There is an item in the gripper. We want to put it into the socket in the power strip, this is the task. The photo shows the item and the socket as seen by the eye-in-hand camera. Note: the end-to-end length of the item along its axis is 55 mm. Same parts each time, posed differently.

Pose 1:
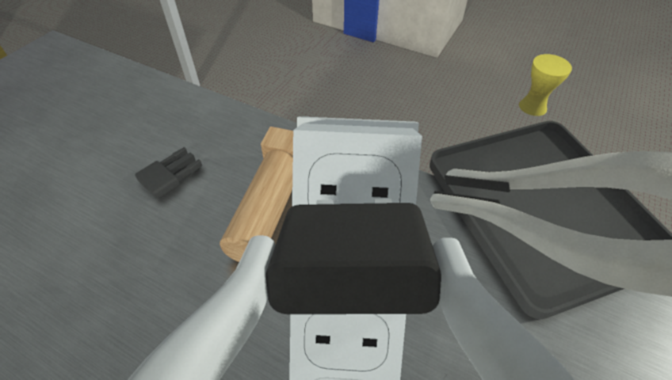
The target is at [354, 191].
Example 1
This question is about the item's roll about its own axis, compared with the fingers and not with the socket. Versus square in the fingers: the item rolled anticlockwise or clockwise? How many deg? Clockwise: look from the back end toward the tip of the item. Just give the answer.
anticlockwise, 2°
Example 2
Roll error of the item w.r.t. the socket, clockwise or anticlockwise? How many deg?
anticlockwise, 4°
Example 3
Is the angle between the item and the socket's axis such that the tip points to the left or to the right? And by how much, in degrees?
0°
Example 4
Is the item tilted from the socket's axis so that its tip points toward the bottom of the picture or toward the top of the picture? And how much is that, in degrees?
up, 9°

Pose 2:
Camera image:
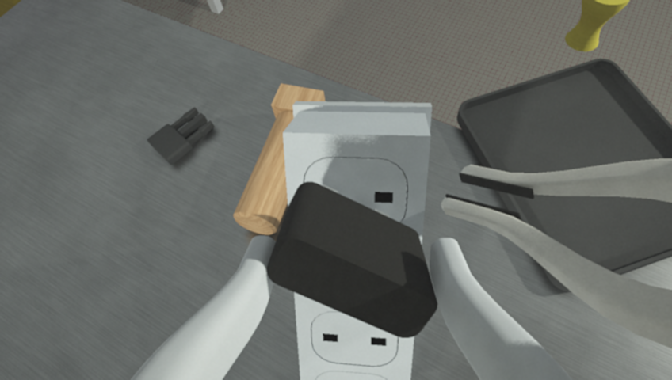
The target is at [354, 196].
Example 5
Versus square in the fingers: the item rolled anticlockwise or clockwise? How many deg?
clockwise, 27°
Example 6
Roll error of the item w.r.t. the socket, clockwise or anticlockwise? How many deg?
clockwise, 27°
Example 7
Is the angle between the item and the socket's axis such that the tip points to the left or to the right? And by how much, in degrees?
left, 4°
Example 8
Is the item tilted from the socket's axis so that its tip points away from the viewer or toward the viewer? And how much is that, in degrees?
away, 3°

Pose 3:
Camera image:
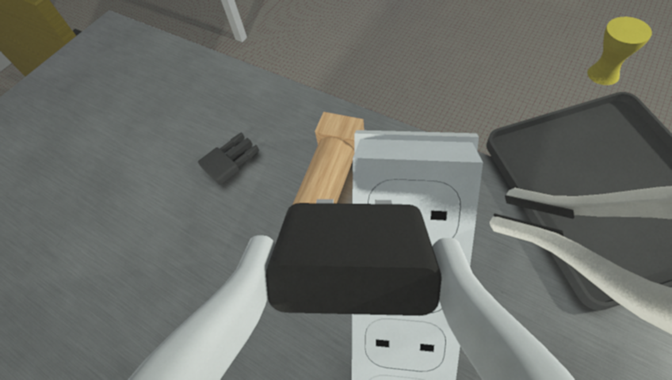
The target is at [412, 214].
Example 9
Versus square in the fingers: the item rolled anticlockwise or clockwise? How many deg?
0°
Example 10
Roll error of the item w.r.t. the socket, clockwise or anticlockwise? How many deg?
0°
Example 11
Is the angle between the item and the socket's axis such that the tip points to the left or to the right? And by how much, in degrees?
left, 6°
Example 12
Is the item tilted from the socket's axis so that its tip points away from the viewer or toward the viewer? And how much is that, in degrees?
0°

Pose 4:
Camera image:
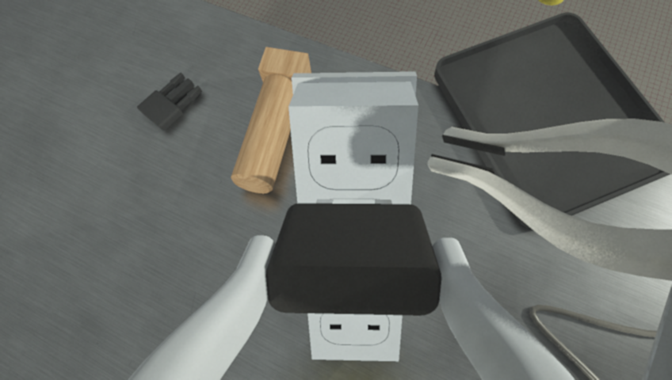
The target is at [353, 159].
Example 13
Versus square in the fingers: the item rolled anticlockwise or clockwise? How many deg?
0°
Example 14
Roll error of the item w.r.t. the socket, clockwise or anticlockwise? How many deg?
clockwise, 1°
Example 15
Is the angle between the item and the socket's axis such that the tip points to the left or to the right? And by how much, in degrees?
0°
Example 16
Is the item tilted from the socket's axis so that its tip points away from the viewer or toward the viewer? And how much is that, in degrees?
away, 9°

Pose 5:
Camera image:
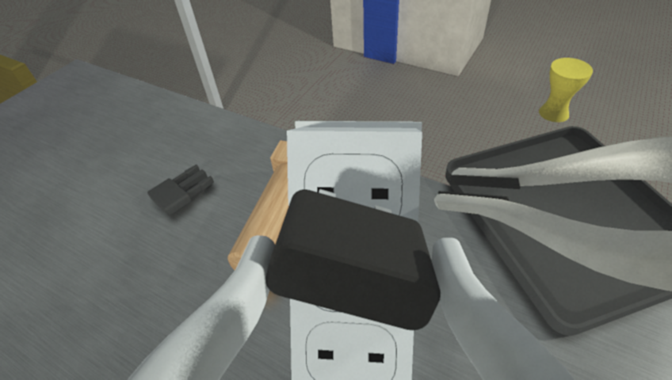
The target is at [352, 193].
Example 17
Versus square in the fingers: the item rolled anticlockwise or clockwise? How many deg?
clockwise, 17°
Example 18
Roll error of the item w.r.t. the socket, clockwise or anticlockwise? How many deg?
clockwise, 17°
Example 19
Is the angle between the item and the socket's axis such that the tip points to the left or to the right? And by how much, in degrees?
left, 3°
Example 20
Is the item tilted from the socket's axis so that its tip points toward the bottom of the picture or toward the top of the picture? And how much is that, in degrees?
up, 12°

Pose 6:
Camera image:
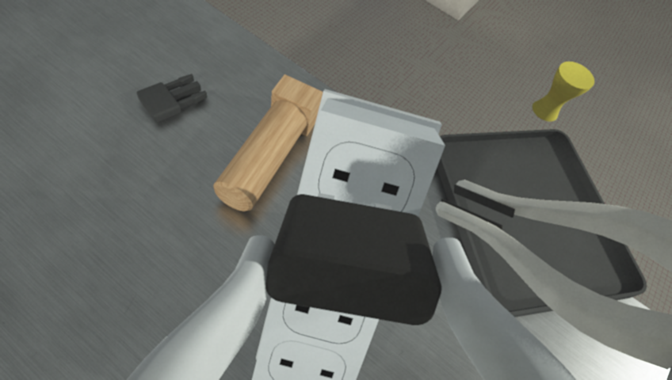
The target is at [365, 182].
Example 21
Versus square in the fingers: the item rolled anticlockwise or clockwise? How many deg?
clockwise, 11°
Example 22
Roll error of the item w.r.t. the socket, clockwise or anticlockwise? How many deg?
anticlockwise, 5°
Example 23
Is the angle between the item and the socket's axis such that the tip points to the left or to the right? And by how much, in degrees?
left, 2°
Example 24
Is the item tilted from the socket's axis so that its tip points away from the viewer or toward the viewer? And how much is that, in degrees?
toward, 1°

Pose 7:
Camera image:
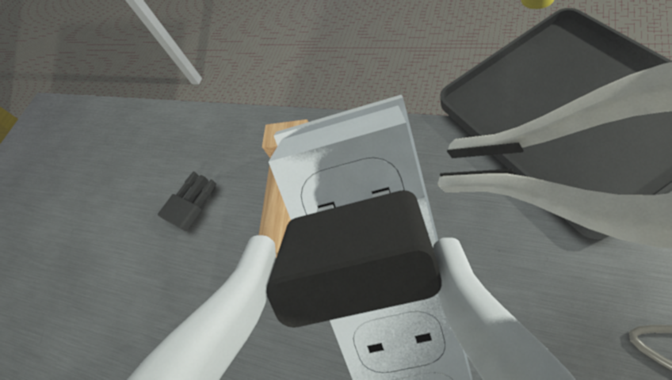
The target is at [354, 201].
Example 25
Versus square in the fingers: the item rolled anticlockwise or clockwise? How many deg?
anticlockwise, 16°
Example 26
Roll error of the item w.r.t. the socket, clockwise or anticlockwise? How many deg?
0°
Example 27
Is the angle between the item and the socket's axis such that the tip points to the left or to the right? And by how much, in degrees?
0°
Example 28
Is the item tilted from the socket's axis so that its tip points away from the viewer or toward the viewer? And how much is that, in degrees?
0°
